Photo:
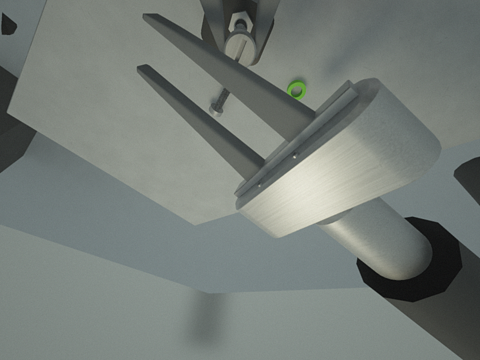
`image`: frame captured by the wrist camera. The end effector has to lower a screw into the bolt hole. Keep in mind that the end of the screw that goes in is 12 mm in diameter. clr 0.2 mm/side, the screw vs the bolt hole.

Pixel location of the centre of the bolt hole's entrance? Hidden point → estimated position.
(240, 27)

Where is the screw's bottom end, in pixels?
(239, 31)

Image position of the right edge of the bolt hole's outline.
(246, 27)

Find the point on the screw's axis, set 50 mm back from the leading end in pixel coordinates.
(239, 45)

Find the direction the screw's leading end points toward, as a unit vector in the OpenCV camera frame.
[0.00, -0.75, 0.66]

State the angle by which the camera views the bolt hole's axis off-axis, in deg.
10.3°

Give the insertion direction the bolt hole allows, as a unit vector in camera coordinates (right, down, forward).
[0.10, -0.75, 0.66]

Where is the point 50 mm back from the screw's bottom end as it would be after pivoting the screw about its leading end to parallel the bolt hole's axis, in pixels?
(233, 45)

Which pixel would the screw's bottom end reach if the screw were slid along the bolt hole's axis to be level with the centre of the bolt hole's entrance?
(241, 27)

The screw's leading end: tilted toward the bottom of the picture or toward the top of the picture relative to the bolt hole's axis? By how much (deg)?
Down, 0.2°

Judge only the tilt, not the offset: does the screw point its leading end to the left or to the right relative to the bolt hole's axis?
Left

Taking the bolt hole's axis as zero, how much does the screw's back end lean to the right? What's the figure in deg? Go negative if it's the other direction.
5.5

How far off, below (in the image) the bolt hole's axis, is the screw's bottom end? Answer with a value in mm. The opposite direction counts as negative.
0.3
